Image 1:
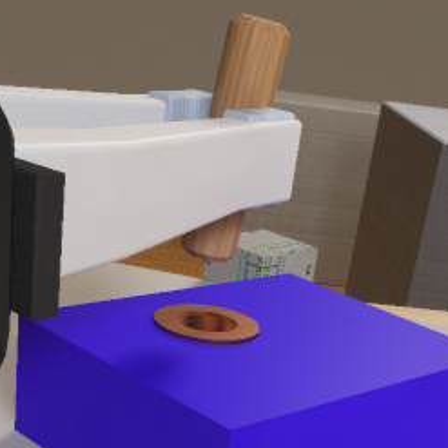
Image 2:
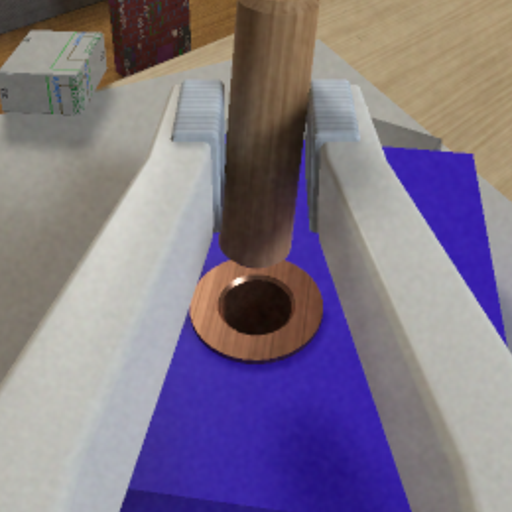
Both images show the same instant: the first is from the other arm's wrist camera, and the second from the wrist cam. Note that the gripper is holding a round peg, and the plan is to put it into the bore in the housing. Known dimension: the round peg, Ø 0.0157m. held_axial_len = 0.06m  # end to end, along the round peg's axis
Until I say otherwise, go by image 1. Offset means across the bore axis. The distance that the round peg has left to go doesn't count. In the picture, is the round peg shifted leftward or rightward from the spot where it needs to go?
It's shifted leftward.
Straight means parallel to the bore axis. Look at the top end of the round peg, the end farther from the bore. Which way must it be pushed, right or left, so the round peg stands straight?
Left
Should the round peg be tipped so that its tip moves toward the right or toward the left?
Its tip should move toward the right.
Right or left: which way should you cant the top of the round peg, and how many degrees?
Left, 6 degrees
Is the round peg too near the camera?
Yes
